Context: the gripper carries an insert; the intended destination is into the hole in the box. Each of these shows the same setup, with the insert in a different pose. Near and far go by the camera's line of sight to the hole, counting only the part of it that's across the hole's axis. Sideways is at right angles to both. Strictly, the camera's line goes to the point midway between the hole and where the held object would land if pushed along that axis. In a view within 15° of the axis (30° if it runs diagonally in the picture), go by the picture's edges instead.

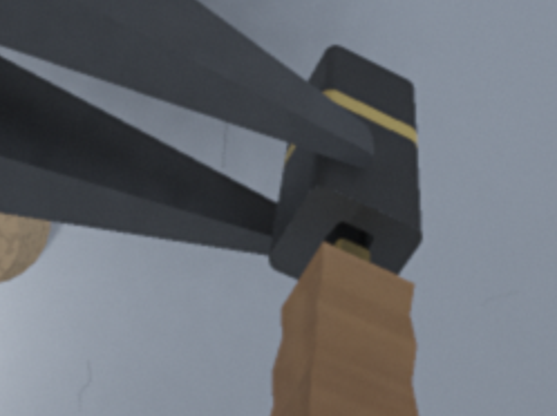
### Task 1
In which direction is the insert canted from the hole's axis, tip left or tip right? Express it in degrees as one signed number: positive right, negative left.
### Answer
0

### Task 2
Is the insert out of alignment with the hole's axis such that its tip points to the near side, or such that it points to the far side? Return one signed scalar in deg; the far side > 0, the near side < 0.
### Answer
0

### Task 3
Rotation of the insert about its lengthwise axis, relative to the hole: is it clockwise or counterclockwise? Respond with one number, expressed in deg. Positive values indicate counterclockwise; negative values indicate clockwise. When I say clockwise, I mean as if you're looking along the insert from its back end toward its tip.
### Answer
0

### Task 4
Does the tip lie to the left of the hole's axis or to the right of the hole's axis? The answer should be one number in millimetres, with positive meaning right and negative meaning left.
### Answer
0

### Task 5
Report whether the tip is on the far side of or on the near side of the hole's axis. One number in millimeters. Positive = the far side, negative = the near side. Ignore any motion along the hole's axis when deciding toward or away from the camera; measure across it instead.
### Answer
0

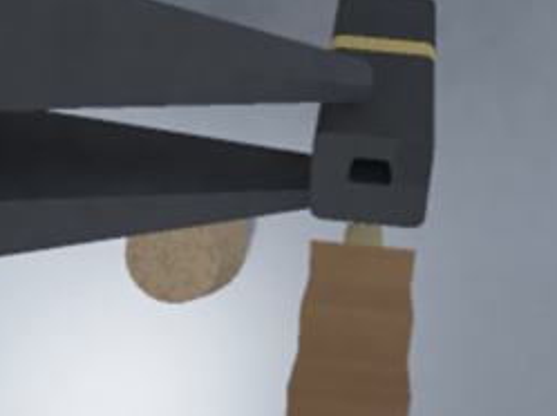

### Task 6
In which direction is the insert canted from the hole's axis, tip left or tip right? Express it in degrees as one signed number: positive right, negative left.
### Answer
0

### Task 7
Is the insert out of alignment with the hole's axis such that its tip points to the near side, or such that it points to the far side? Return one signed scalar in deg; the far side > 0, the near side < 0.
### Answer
0

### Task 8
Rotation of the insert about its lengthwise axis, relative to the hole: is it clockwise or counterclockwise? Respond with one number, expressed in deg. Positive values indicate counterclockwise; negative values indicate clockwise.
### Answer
0

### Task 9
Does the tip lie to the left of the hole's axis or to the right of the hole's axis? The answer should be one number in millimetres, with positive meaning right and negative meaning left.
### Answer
0

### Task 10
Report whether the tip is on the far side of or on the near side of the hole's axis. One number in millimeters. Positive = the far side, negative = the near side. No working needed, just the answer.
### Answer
0

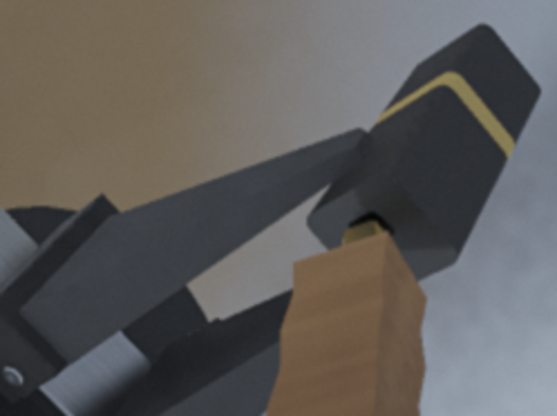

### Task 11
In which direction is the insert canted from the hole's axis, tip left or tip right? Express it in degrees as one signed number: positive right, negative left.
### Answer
-17

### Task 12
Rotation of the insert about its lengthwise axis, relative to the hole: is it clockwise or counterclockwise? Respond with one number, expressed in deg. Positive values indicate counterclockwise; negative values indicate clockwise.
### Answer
-18

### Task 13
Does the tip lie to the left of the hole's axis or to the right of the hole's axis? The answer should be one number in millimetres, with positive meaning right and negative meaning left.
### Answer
0

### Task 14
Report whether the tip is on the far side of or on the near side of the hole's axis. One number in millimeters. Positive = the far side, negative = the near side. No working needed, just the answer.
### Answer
0

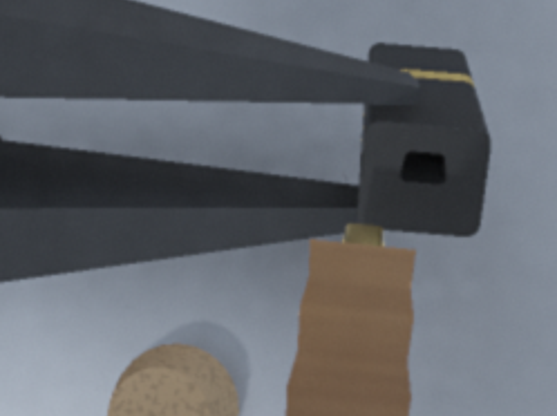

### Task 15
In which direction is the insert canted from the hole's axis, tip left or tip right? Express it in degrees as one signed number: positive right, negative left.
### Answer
3

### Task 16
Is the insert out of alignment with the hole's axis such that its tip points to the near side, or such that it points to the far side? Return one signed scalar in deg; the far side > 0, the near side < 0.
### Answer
-15

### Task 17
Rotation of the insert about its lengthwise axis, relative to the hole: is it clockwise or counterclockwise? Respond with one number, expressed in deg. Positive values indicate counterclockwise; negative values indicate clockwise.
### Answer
0

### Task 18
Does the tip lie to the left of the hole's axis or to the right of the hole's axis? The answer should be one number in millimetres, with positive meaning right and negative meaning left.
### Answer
-9

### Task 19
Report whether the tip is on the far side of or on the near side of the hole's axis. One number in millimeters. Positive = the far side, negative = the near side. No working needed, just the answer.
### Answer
7

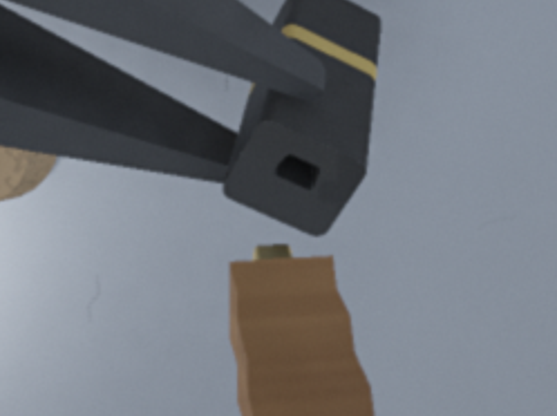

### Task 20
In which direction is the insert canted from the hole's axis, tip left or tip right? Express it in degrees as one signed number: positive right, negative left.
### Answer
-14

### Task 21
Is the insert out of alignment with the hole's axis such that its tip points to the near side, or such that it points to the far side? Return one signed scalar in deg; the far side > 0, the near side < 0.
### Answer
7

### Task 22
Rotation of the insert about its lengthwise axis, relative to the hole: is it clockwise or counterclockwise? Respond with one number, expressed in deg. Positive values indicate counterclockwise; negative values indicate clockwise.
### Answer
24

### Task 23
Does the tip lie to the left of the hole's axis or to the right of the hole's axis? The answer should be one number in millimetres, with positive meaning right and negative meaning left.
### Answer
-1

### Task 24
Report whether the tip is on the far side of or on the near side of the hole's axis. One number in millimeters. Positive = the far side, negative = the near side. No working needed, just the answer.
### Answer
3

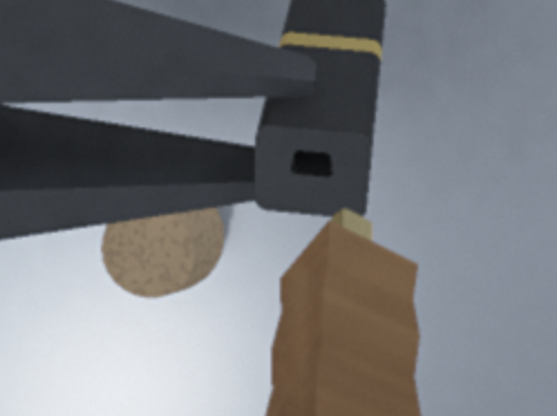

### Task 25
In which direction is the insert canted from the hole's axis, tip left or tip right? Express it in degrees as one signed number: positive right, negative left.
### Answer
-2

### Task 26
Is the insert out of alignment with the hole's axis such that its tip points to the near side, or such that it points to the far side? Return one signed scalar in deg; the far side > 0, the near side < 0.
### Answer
-2

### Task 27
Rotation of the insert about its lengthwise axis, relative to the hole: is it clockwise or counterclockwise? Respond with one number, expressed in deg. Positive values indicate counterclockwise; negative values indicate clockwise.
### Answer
-29

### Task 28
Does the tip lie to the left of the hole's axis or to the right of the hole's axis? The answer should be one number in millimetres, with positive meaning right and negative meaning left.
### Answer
7

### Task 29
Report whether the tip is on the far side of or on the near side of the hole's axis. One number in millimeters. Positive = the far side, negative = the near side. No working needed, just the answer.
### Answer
-5

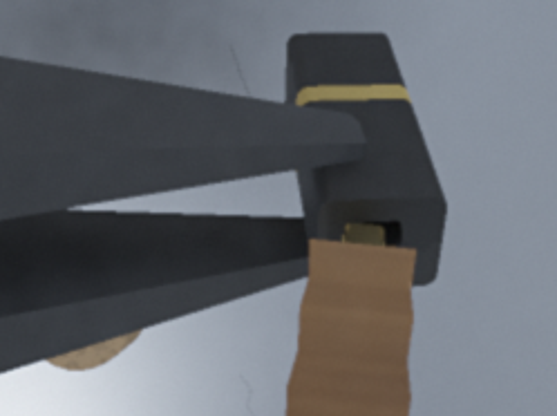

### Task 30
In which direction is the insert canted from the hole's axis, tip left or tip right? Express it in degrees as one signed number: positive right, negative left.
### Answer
12

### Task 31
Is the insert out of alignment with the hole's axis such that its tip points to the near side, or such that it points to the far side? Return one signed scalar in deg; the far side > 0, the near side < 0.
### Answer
3

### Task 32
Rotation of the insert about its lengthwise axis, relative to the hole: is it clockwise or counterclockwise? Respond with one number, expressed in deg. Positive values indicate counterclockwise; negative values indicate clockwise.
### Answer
0

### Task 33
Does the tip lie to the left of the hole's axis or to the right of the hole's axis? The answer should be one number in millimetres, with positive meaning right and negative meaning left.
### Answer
-2

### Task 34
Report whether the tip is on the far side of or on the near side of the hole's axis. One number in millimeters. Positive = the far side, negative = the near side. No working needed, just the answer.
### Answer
-1

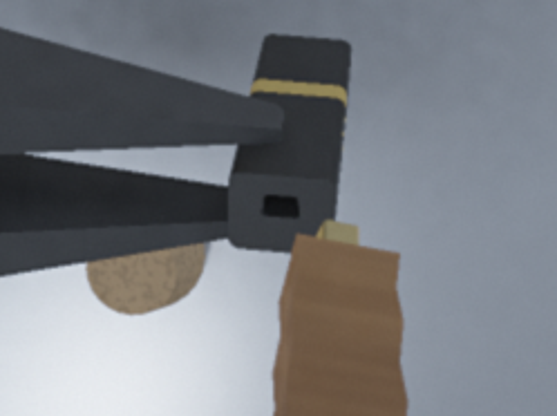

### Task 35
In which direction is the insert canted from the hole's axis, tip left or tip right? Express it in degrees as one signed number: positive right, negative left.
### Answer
-3

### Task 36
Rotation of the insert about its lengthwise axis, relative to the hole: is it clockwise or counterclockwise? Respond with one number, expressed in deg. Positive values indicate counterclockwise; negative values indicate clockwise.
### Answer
-10

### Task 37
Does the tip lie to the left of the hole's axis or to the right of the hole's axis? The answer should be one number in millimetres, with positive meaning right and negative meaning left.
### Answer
9

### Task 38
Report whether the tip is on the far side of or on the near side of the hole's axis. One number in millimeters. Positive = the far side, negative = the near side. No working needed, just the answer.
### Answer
-17
